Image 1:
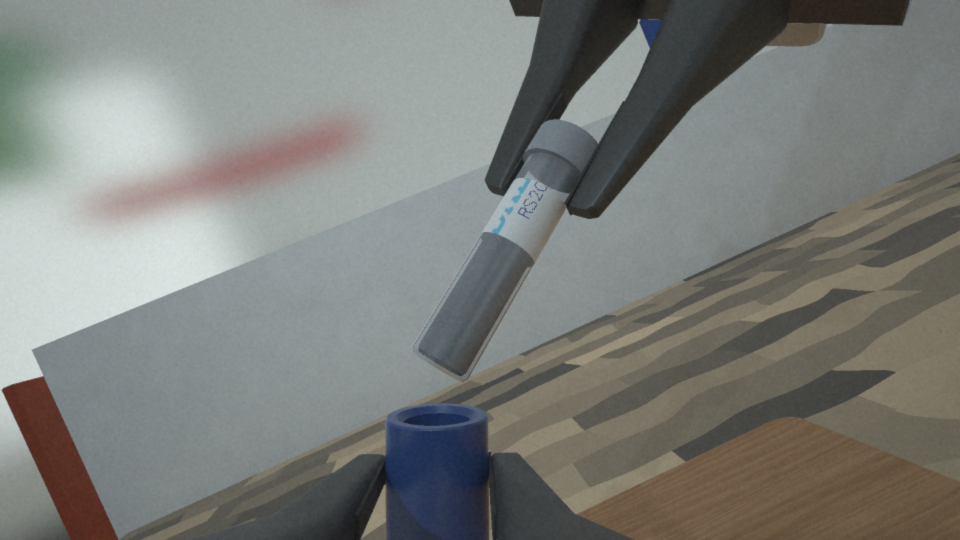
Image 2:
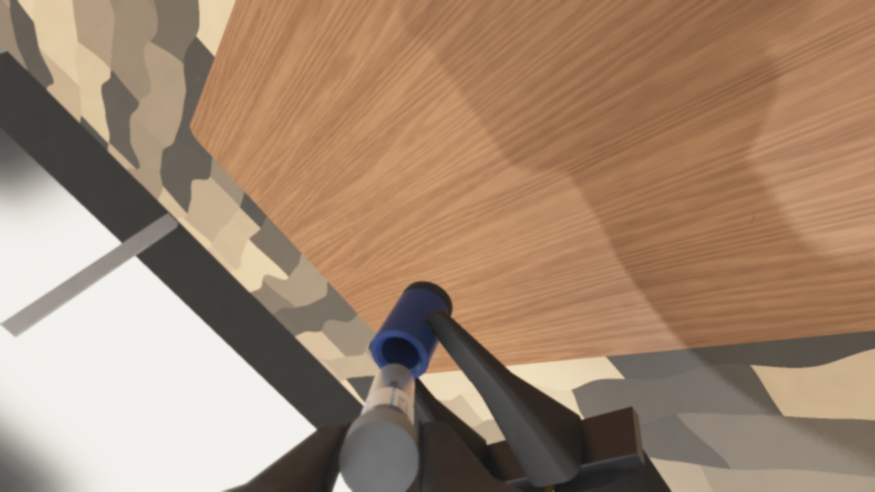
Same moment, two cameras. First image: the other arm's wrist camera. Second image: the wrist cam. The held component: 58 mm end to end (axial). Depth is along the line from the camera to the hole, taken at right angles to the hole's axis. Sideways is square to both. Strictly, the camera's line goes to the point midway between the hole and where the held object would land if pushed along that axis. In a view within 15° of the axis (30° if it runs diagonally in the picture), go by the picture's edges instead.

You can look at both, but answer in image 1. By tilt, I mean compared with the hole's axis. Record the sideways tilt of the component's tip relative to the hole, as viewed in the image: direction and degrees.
Left, 32°
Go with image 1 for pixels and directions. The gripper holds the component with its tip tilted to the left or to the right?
The tip is tilted to the left.
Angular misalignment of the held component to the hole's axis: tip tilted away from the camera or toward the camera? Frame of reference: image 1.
toward
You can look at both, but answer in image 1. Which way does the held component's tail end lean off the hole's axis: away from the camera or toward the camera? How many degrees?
away, 13°
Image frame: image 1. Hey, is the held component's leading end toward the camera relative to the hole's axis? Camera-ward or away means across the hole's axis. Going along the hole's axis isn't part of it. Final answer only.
yes
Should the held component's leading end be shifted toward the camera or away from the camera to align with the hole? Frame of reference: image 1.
away
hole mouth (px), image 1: (437, 414)
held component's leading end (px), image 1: (437, 367)
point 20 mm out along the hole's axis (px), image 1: (436, 317)
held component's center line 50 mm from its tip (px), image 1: (553, 171)
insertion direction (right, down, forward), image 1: [0.01, 1.00, -0.03]
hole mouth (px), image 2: (398, 356)
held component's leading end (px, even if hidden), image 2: (394, 383)
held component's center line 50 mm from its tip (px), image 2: (382, 445)
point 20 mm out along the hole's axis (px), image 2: (375, 398)
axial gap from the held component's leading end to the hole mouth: 10.2 mm
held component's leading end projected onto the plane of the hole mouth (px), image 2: (405, 362)
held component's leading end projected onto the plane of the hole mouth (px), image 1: (438, 418)
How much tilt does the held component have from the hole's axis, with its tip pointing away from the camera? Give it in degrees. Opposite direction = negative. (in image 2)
34
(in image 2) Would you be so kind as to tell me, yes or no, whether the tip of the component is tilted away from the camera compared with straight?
Yes
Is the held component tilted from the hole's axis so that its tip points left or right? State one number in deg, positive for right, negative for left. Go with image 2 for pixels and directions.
-4
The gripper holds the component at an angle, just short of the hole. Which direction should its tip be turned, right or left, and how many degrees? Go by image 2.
Right, 4 degrees
